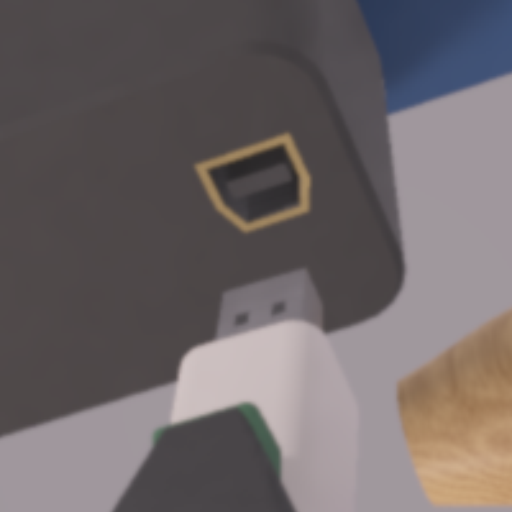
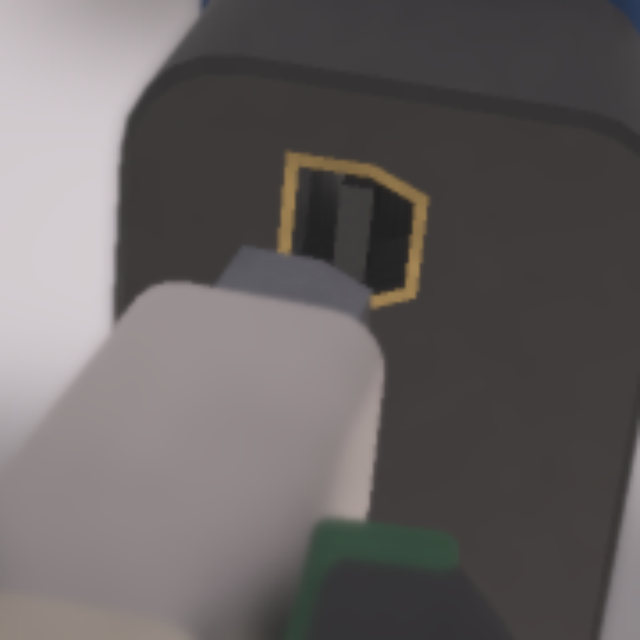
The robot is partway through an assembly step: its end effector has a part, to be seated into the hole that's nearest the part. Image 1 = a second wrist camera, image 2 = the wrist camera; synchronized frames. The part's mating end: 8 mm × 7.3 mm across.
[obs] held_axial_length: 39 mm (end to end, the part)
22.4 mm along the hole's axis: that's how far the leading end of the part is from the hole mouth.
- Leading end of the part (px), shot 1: (279, 310)
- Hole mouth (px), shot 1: (259, 185)
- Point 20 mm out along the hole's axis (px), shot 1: (261, 307)
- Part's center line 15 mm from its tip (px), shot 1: (268, 408)
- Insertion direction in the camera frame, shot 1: [-0.04, -0.65, 0.76]
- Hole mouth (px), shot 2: (351, 237)
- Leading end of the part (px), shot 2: (303, 323)
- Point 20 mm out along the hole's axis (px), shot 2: (320, 345)
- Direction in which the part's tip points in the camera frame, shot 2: [0.08, -0.50, 0.86]
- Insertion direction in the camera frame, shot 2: [-0.03, -0.48, 0.88]
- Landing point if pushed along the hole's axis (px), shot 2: (341, 204)
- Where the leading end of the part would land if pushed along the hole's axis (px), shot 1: (275, 172)

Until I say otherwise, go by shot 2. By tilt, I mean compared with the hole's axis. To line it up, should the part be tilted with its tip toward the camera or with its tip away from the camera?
Tilt it 4° with its tip away from the camera.

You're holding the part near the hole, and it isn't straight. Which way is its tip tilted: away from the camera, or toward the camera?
toward

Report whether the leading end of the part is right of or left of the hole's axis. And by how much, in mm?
Left, 1.2 mm

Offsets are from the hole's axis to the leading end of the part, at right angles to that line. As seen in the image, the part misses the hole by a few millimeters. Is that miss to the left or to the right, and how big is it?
To the left, 1.2 mm

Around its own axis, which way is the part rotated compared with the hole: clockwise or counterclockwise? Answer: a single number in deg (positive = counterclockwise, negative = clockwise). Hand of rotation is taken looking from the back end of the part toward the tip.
0

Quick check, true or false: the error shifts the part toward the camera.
True

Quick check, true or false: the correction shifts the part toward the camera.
False

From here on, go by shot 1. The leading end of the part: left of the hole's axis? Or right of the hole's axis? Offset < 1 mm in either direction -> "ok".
Right

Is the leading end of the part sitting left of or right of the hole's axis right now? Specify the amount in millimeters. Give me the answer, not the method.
Right, 1.7 mm

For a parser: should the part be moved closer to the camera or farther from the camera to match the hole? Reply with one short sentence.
It should be moved farther from the camera.

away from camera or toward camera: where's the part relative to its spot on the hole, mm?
toward camera, 1.6 mm
